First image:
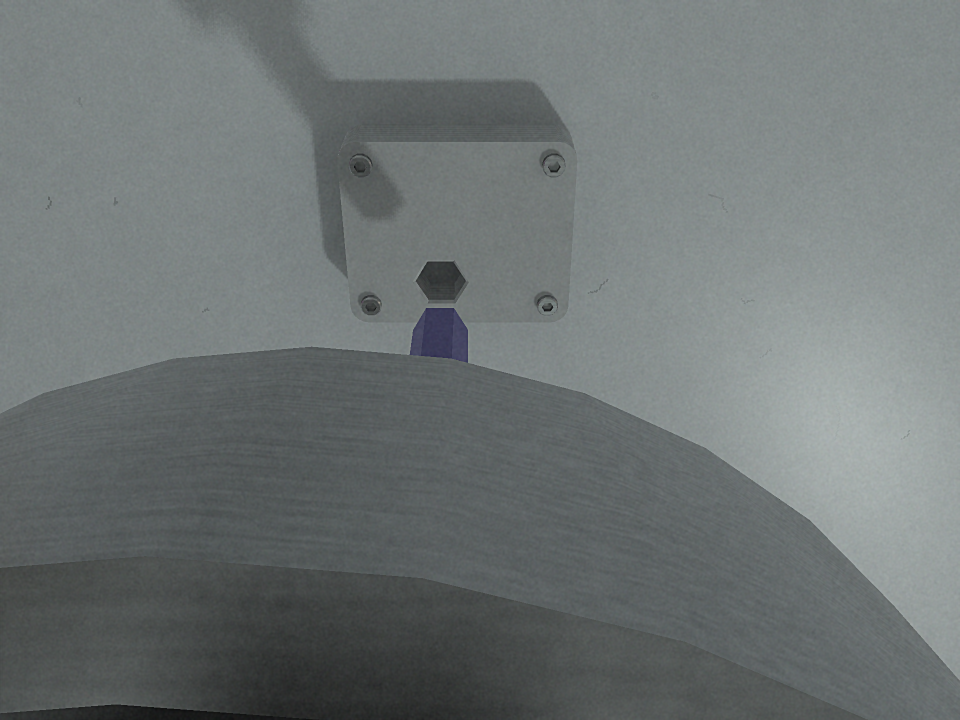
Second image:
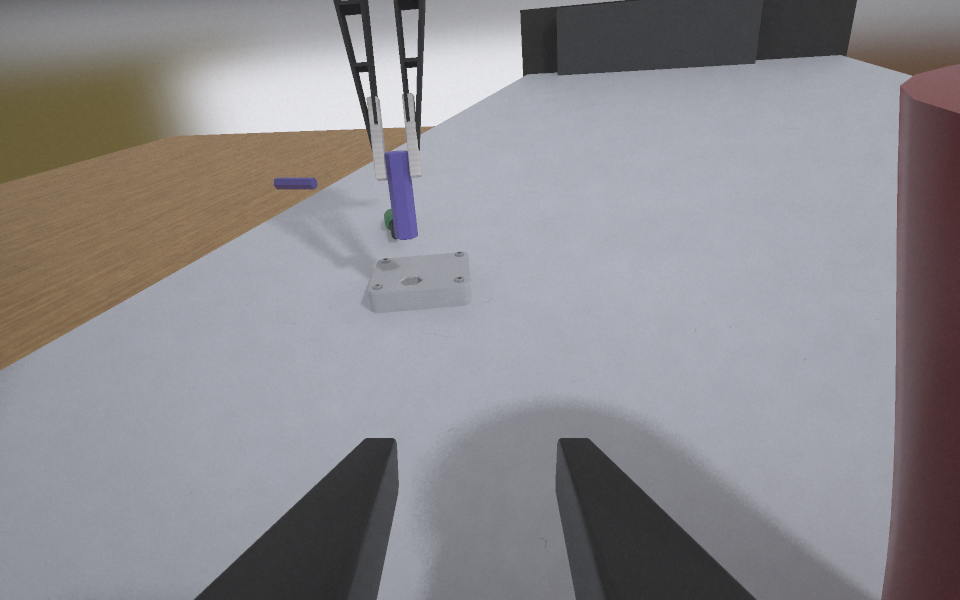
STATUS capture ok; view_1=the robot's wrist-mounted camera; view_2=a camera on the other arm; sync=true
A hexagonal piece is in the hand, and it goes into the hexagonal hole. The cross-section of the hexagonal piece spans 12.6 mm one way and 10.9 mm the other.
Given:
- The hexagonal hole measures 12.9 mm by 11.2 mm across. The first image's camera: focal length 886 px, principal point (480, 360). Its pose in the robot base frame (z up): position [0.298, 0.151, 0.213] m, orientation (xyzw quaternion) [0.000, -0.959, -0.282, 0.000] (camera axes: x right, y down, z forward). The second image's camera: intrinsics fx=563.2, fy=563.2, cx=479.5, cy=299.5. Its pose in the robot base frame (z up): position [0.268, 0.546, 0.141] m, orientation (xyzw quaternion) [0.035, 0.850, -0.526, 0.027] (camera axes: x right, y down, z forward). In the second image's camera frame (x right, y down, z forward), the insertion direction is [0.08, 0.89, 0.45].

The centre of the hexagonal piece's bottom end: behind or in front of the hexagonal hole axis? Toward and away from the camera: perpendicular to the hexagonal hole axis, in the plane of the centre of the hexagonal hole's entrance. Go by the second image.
Behind
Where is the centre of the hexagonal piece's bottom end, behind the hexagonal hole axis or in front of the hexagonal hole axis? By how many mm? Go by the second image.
1 mm behind
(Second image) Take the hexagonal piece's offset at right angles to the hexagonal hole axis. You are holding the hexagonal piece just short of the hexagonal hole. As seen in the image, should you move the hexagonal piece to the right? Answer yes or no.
No
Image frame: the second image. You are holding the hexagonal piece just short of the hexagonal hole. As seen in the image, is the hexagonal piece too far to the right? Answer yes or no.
Yes
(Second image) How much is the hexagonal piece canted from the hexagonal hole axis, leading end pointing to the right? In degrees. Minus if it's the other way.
-1
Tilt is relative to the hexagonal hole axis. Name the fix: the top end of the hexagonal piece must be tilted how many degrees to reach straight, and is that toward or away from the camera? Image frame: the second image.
6 degrees toward the camera
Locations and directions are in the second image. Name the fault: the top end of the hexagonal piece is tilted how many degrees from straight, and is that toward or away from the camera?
6 degrees away from the camera
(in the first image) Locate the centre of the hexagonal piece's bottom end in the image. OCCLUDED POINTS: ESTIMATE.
(440, 328)
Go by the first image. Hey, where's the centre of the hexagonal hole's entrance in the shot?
(440, 282)
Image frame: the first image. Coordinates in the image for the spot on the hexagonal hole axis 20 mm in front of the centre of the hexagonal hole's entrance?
(437, 321)
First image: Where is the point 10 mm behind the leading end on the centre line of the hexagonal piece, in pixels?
(439, 347)
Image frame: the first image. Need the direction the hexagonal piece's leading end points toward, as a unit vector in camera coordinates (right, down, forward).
[-0.01, -0.45, 0.89]
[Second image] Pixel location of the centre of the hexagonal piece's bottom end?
(406, 237)
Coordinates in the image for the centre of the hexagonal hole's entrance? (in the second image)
(411, 280)
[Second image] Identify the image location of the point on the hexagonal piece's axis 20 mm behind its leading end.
(402, 201)
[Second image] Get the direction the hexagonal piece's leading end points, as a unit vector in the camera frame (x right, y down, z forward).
[0.08, 0.93, 0.35]
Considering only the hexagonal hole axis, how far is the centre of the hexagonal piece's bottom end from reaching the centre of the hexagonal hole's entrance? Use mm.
25 mm
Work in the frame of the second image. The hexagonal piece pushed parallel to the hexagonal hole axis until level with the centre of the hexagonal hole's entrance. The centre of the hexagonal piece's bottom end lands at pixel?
(413, 279)
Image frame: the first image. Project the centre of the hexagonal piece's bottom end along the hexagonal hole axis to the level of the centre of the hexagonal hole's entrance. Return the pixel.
(444, 278)
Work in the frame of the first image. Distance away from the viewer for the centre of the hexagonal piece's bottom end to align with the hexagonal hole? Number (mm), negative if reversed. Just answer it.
1
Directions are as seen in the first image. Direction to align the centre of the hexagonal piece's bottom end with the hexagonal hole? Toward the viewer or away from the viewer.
Away
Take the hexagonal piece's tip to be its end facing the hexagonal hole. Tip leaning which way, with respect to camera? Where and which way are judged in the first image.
Away from the camera.
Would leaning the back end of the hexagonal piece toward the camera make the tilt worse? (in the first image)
Yes
